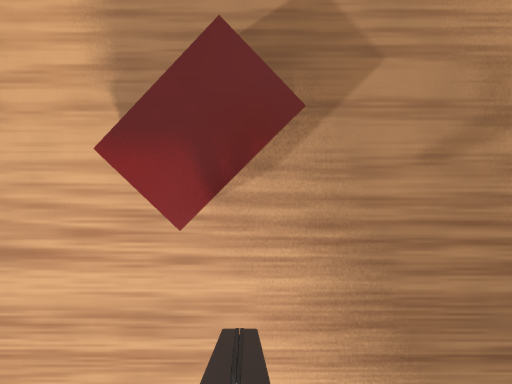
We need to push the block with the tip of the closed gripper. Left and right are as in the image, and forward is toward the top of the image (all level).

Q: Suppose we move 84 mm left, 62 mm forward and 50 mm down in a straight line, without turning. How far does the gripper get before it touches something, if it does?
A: All the way
